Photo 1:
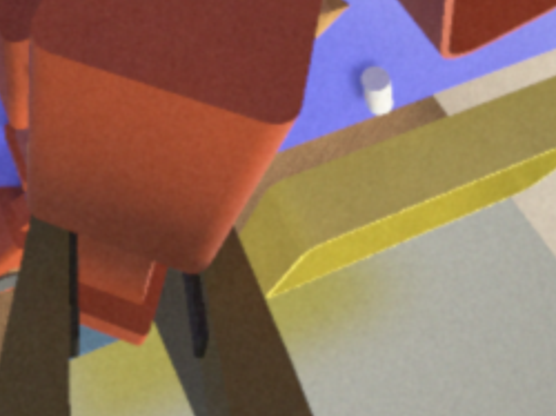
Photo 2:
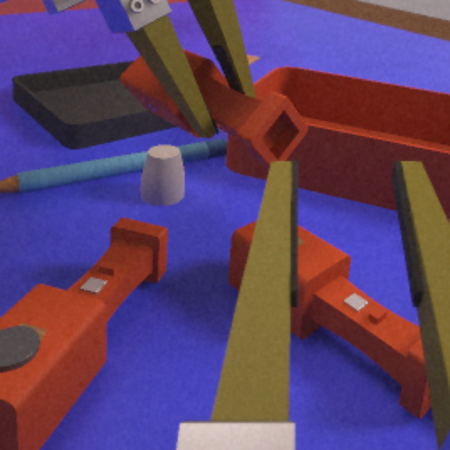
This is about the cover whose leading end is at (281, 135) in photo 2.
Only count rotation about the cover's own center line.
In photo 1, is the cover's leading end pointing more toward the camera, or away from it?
Away
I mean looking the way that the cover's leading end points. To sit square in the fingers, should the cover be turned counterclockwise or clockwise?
Counterclockwise
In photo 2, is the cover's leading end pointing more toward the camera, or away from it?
Toward
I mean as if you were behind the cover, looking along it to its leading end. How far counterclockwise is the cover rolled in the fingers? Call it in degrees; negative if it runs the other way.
-20
